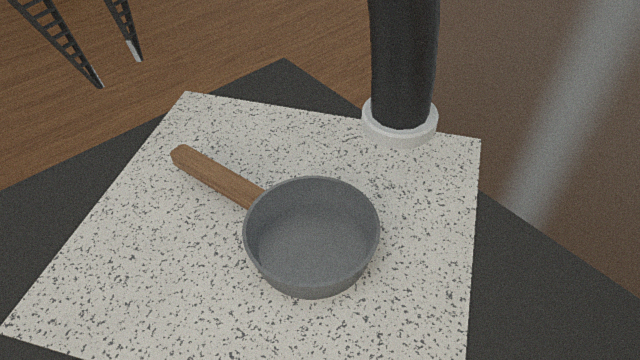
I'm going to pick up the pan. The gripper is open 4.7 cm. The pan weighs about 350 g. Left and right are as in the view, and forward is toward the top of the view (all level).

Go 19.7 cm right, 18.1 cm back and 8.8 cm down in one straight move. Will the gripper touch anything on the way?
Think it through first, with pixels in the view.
Path of the gripper's tip: [121, 73] to [326, 282]
Height above the table: 11.2 cm to 2.3 cm
After 24.6 cm, a finger hits the pan at [275, 275].
Answer: Yes.
